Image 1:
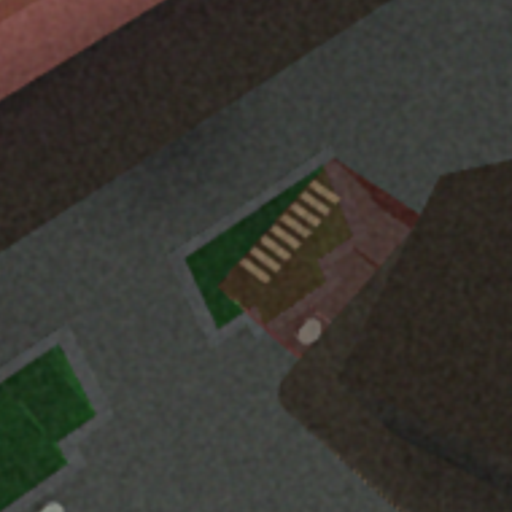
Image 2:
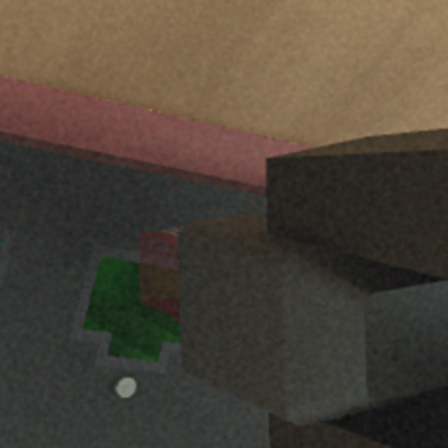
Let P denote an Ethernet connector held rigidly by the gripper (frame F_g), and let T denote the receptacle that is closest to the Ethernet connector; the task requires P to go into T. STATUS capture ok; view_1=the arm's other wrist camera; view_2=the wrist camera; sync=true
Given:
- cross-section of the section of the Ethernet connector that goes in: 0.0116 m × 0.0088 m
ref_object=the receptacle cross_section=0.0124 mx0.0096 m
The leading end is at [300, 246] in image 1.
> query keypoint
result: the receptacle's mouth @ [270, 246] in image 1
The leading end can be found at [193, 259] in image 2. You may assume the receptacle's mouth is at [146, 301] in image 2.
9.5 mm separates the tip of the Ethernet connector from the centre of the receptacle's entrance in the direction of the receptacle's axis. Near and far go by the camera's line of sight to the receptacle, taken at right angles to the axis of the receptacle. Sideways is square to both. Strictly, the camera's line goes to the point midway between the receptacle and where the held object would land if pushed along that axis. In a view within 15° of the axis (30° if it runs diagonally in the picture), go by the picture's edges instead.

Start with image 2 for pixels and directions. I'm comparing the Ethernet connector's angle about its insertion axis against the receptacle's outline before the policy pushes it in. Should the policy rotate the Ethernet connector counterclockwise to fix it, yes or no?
No.
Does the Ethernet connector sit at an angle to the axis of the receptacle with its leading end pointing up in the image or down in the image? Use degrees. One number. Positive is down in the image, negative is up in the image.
+2.8
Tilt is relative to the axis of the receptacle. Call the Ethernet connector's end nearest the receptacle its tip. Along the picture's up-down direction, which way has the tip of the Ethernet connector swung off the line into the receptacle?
Downward
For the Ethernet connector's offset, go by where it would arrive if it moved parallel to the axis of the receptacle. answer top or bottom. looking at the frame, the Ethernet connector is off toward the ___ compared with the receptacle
top
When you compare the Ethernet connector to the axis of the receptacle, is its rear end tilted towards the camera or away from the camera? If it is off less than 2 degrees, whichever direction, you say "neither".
neither
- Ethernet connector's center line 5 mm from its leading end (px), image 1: [338, 273]
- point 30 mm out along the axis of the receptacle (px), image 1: [501, 441]
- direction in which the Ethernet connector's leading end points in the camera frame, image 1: [-0.62, -0.25, 0.75]
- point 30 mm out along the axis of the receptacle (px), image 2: [283, 376]
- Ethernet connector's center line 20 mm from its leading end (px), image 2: [297, 293]
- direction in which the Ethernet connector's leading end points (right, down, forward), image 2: [-0.56, 0.02, 0.83]
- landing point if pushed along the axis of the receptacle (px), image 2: [155, 241]
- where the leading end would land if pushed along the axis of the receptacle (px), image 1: [235, 191]
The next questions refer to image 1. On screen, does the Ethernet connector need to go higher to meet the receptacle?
No
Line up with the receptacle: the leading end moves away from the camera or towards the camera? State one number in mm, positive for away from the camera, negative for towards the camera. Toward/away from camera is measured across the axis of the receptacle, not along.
+5.9
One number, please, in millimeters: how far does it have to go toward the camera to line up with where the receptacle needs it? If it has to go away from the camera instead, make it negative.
-5.9 mm
